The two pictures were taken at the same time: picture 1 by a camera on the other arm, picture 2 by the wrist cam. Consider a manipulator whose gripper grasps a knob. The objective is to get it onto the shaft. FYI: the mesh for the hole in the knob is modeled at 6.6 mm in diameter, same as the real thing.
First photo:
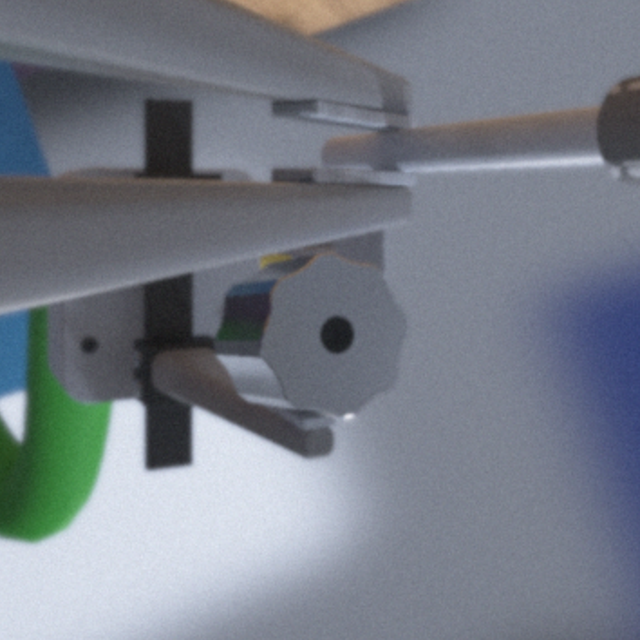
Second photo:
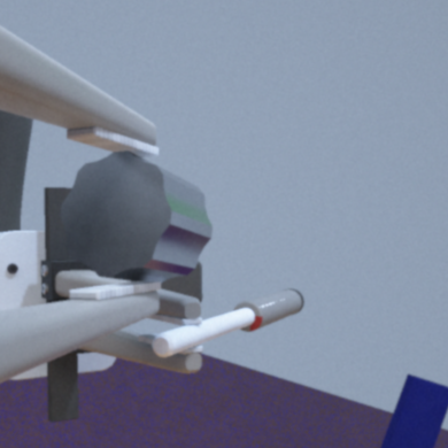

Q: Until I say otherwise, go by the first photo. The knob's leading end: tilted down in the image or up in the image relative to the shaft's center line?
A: Up
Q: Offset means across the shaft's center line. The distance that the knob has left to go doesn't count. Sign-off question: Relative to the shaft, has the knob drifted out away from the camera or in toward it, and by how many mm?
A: Out away from the camera, 6.4 mm
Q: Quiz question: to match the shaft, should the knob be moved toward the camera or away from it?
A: Toward it
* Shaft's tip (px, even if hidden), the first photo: [335, 155]
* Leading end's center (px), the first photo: [337, 334]
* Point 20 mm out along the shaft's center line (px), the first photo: [287, 159]
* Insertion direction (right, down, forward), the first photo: [0.50, 0.00, -0.87]
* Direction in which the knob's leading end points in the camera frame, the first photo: [0.49, -0.13, -0.86]
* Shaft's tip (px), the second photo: [161, 345]
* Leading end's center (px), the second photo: [160, 228]
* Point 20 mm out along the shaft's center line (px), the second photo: [123, 358]
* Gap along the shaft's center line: 4.6 mm
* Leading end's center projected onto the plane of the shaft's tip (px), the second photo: [168, 229]
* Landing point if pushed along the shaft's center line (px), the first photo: [349, 338]
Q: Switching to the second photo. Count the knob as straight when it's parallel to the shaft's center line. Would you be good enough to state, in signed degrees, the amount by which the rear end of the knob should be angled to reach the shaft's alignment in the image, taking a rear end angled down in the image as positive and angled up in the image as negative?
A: +7°
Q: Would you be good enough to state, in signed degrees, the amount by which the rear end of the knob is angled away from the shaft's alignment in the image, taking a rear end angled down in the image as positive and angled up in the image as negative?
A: -7°
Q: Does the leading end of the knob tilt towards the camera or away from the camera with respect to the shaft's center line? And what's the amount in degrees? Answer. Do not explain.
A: Away, 1 degree
